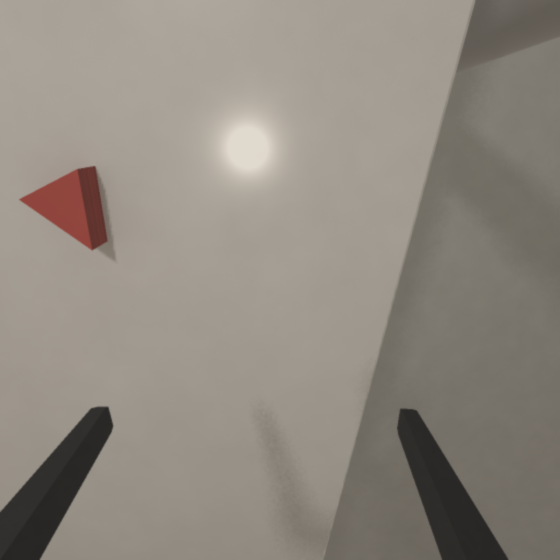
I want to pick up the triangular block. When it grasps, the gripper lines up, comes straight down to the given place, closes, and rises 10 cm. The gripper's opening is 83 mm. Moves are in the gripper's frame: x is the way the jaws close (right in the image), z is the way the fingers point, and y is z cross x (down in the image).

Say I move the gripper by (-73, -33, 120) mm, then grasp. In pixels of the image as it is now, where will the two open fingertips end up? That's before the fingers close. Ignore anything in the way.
(70, 214) and (214, 213)

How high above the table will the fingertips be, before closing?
7 mm

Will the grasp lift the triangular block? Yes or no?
No

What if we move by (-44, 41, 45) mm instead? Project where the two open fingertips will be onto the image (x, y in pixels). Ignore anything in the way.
(81, 411) and (261, 412)

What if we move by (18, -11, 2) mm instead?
(169, 381) and (467, 382)

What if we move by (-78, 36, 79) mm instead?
(50, 357) and (202, 357)

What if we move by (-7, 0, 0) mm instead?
(87, 416) and (373, 418)

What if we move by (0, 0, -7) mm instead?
(99, 434) and (405, 437)

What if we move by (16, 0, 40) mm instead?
(197, 341) and (409, 341)
